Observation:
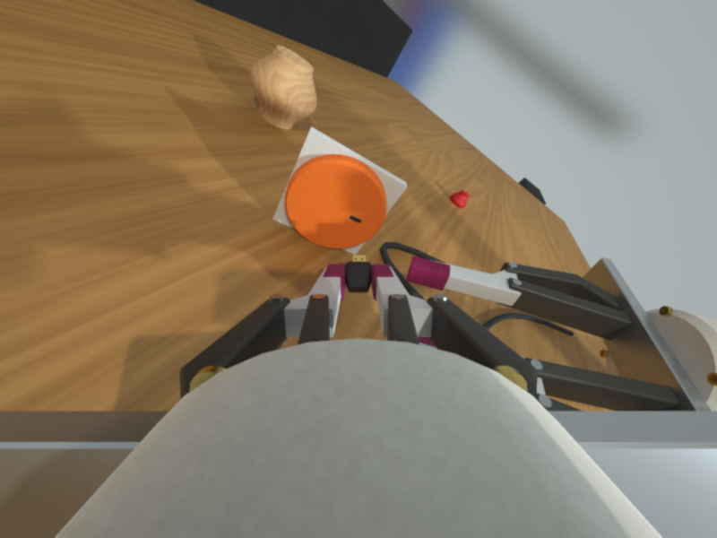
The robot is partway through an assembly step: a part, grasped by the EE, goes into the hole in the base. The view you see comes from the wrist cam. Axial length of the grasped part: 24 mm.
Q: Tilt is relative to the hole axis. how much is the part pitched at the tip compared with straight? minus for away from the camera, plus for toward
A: +6°

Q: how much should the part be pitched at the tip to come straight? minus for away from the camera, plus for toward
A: -6°

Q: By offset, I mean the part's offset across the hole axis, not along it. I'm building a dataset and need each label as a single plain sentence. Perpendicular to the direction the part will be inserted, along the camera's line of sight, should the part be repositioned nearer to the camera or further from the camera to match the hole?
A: It should be repositioned nearer to the camera.

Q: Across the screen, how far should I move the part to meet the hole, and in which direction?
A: 2.0 mm to the left

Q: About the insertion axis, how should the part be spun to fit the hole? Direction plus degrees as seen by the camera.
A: CW 30°

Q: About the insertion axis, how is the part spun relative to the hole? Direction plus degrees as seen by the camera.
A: CCW 30°
